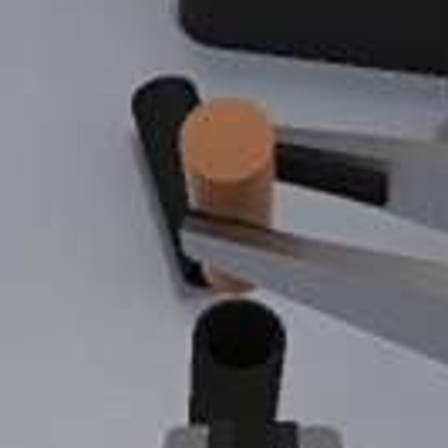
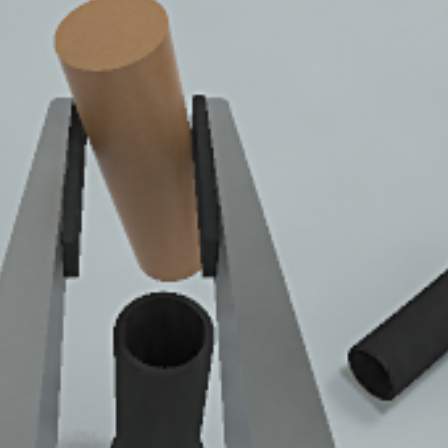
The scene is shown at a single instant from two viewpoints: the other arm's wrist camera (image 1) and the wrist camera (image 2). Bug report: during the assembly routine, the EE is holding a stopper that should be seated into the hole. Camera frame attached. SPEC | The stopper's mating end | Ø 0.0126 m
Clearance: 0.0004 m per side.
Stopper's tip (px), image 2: (173, 250)
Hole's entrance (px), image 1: (239, 336)
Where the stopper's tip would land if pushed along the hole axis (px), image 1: (231, 329)
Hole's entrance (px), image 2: (164, 332)
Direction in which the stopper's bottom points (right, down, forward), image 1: [0.03, 0.34, 0.94]
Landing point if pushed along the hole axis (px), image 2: (169, 322)
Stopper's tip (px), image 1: (236, 263)

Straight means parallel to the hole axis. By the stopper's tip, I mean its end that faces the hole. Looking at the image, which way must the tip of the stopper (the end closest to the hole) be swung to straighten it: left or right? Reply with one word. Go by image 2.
left
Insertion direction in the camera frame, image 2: [0.00, 0.73, 0.68]
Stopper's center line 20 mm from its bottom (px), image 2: (147, 160)

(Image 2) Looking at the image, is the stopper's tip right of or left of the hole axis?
Right

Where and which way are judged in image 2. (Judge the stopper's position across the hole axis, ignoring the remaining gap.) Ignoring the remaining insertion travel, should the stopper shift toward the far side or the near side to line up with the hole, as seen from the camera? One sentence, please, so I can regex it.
It should shift toward the near side.

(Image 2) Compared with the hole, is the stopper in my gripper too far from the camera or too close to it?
It's too far from the camera.
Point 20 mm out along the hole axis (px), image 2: (168, 260)
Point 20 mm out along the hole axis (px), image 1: (245, 270)

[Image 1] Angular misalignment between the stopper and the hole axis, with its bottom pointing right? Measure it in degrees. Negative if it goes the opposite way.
3.6

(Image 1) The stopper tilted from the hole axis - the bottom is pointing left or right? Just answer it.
Right

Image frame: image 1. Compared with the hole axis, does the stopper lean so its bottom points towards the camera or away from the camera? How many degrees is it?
10.9° away
